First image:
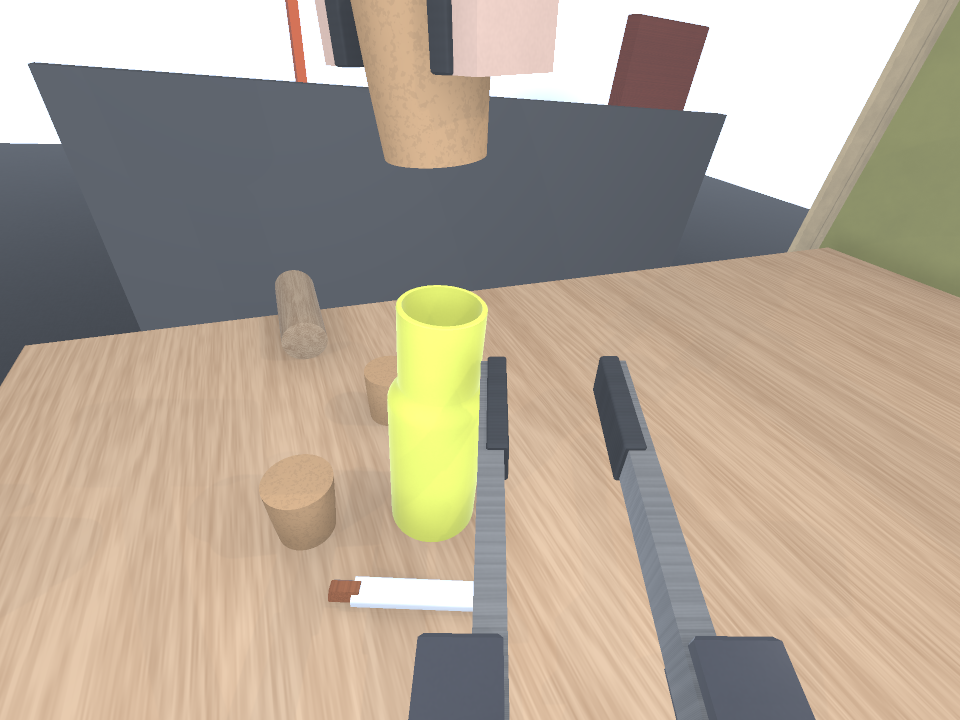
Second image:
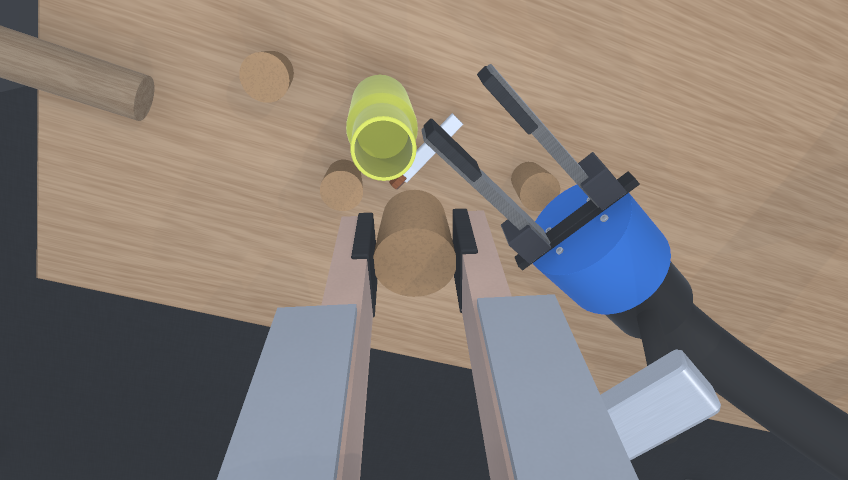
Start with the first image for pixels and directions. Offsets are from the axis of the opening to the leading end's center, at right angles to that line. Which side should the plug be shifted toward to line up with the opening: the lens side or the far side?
the far side
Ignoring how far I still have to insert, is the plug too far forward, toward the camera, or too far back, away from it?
It's too far forward.
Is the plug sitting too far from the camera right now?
No
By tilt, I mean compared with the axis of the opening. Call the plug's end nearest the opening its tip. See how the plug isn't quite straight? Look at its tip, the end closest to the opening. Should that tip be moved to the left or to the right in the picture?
Left
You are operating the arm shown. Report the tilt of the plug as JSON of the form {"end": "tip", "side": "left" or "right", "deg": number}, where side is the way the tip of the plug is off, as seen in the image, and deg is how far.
{"end": "tip", "side": "right", "deg": 7}
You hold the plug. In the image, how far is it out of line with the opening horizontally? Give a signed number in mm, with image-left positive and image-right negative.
+4 mm
